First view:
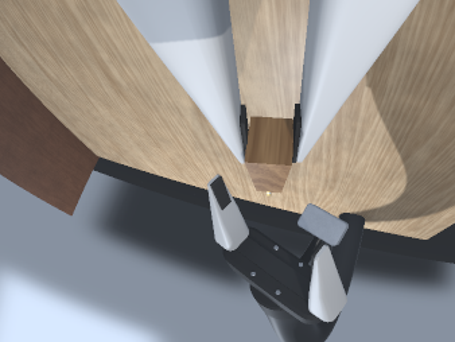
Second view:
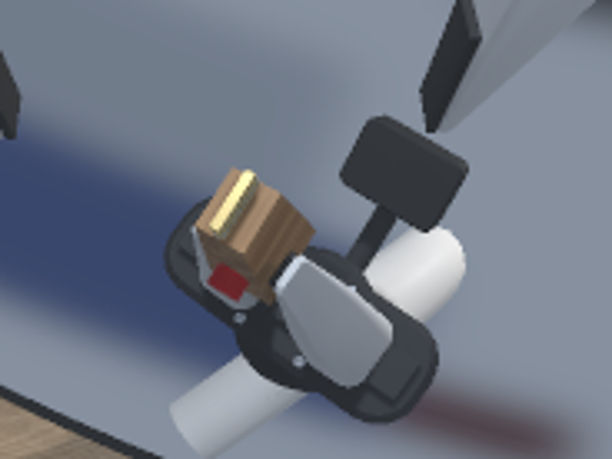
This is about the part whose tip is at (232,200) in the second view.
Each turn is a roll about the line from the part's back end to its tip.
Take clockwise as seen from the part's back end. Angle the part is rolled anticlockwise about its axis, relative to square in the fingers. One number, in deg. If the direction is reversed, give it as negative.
-5.3
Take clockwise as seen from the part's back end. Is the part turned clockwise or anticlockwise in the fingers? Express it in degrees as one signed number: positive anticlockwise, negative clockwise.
-5.3
